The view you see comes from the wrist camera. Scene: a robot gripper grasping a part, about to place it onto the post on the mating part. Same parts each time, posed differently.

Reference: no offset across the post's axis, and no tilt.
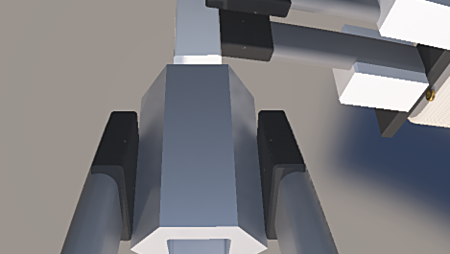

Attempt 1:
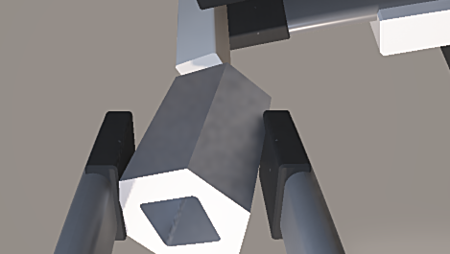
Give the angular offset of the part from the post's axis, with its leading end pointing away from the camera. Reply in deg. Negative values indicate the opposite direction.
19

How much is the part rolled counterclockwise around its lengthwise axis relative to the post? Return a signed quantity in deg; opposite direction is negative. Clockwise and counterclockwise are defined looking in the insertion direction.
0

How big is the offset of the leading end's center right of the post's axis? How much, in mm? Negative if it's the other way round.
4
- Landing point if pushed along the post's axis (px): [218, 71]
